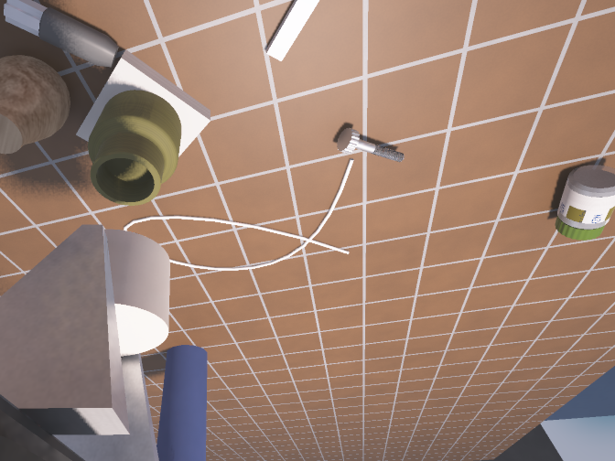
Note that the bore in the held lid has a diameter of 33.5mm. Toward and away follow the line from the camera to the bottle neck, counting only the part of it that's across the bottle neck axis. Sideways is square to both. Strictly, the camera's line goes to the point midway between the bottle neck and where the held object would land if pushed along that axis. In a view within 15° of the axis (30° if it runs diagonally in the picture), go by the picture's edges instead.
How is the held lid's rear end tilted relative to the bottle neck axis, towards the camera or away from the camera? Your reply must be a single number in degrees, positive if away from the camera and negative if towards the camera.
1
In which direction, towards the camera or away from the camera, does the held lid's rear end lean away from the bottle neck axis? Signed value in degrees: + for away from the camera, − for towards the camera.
1
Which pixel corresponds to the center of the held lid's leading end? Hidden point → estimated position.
(115, 263)
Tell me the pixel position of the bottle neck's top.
(125, 181)
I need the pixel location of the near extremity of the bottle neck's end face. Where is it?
(132, 155)
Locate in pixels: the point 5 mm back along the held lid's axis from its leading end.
(113, 275)
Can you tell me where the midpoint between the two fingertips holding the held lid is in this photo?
(113, 278)
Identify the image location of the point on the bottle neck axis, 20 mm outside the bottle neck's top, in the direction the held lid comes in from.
(116, 212)
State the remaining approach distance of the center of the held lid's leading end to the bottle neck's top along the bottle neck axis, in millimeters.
45.3 mm
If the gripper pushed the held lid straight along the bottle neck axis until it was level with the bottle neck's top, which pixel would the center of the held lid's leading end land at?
(137, 181)
